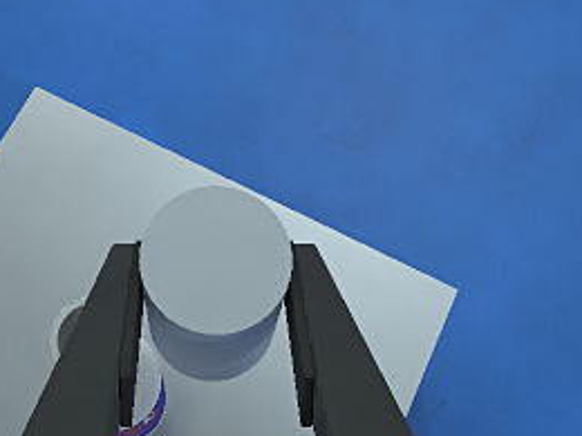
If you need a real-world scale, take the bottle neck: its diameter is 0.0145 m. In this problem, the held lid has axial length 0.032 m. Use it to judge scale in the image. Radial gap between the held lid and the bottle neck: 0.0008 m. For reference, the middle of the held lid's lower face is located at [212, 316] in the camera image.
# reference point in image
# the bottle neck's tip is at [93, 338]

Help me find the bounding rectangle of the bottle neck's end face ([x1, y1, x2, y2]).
[49, 295, 136, 384]
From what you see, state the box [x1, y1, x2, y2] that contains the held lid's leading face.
[148, 255, 275, 381]
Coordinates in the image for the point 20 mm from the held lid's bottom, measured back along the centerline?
[214, 282]
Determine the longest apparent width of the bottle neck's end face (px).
91
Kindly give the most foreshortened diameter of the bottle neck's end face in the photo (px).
86
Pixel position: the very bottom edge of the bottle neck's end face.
[91, 384]
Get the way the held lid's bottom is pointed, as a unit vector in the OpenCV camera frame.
[-0.01, 0.46, 0.89]
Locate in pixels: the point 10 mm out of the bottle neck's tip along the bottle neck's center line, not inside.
[86, 326]
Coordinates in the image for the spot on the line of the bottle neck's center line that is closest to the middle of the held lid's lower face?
[88, 329]
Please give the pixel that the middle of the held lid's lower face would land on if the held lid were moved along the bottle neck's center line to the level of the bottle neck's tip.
[211, 326]
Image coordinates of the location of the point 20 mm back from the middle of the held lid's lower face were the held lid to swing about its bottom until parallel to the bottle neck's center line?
[213, 287]
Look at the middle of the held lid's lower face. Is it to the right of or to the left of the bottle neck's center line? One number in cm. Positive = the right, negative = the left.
2.0
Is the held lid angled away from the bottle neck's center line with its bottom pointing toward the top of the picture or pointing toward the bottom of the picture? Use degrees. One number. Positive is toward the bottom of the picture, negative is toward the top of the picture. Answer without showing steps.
2
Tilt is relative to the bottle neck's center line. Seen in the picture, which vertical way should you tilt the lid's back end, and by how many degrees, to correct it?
Down, 2°
